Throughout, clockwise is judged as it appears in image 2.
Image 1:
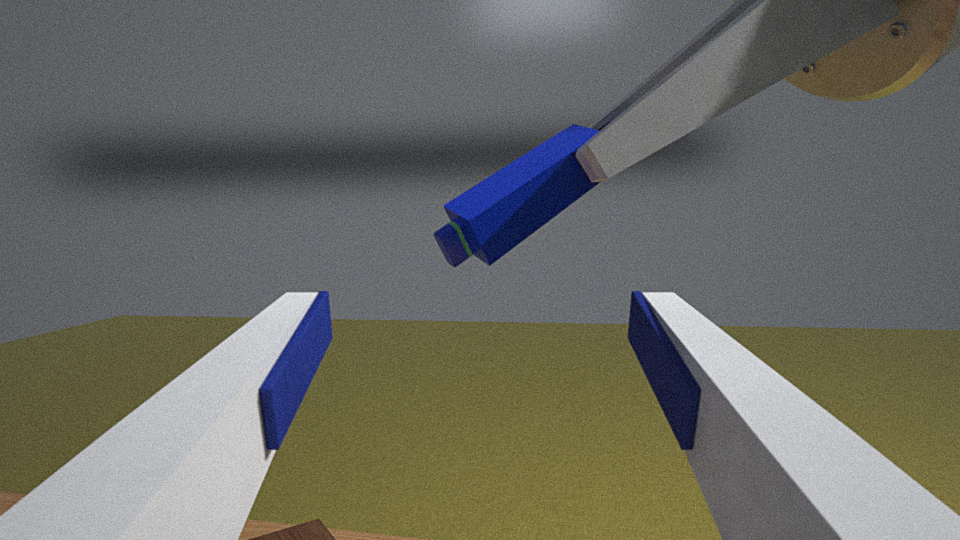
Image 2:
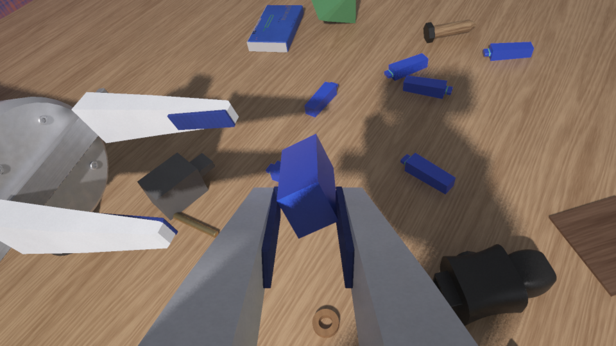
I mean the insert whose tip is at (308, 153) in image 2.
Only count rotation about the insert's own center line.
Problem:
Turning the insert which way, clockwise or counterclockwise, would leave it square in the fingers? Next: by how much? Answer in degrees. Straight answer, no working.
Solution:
27° clockwise
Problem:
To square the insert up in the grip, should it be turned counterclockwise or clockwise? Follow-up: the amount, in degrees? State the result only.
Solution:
27° clockwise
